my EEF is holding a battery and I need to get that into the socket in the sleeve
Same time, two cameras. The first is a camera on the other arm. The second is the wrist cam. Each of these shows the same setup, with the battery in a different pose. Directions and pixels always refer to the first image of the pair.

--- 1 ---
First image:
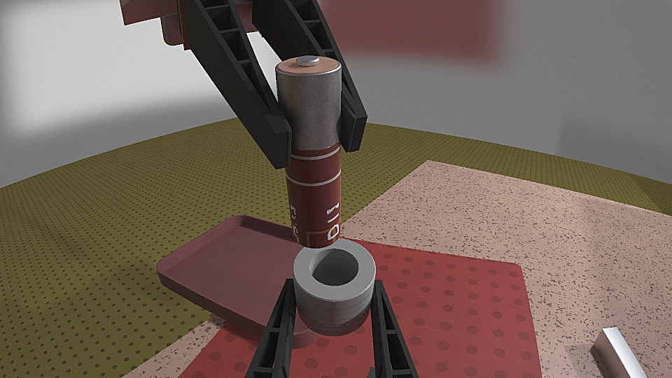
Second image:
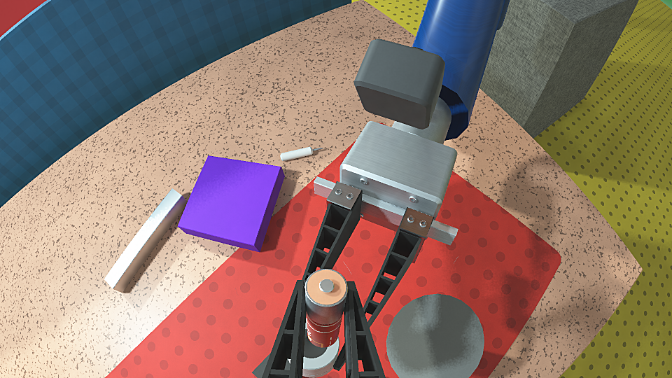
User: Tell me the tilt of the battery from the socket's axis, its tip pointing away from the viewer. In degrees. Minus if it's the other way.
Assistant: +1
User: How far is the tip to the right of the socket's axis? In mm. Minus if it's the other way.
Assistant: -5.4
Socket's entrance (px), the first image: x=334, y=266
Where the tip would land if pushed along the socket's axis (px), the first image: x=317, y=270
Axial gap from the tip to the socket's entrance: 18.2 mm

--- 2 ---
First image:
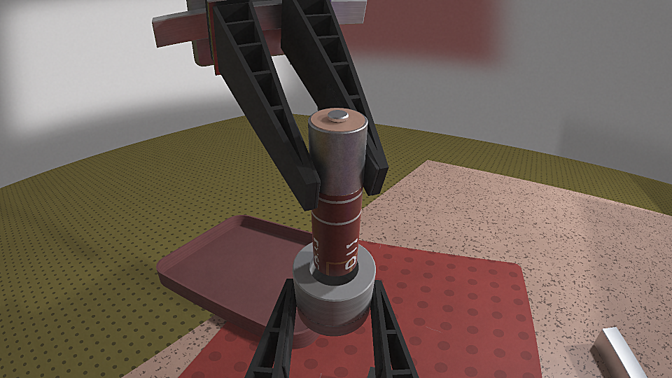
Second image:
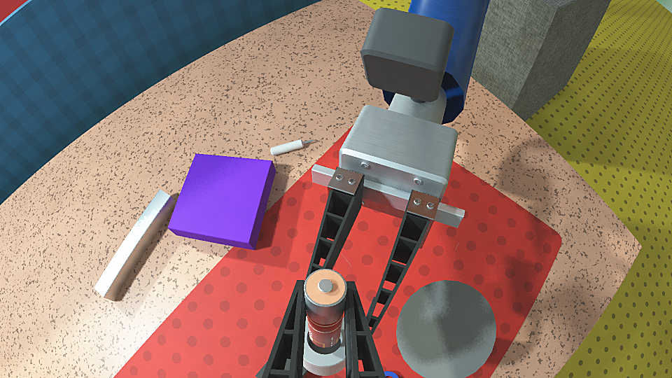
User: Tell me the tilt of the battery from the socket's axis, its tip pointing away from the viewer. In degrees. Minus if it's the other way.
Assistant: 0
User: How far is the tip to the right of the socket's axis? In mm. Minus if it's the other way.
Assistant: +0.3
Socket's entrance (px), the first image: x=334, y=266
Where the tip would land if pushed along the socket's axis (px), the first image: x=335, y=268
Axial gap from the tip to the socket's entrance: 4.2 mm

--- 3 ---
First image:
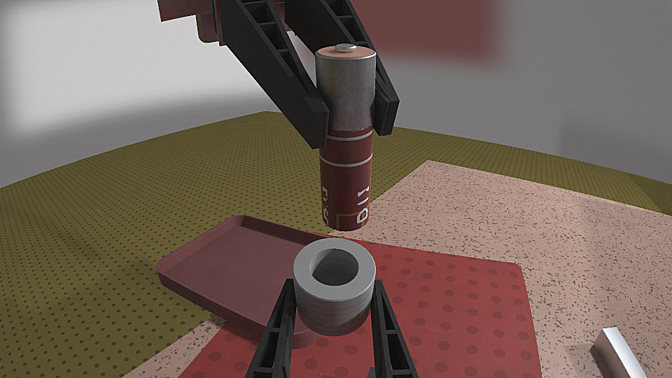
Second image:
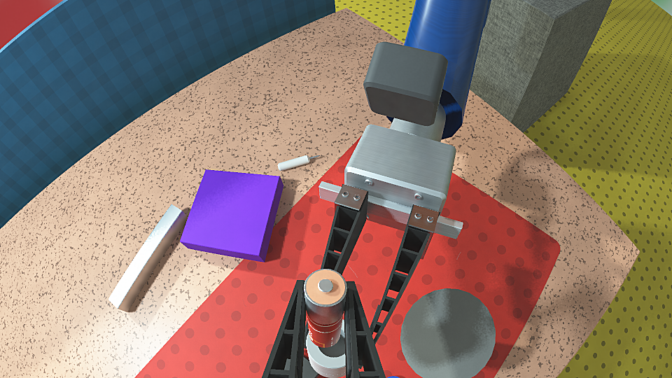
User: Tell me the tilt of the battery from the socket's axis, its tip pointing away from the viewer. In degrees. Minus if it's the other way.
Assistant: -1
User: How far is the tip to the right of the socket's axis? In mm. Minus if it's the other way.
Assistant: +3.2
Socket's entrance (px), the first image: x=334, y=266
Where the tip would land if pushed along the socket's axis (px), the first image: x=343, y=258
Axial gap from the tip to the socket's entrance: 19.5 mm

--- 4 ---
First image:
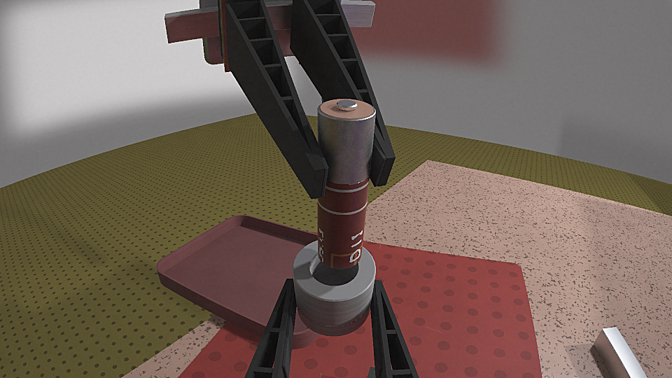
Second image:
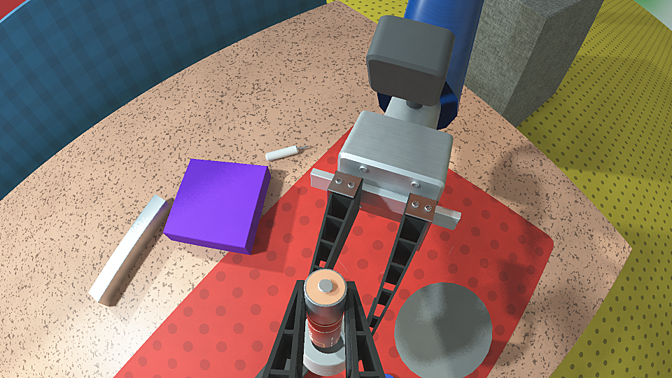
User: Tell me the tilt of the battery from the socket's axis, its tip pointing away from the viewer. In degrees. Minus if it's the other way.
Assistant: -2
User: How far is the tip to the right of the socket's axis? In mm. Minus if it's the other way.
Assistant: +1.7
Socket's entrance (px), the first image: x=334, y=266
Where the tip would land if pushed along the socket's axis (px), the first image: x=339, y=265
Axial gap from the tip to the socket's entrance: 5.8 mm
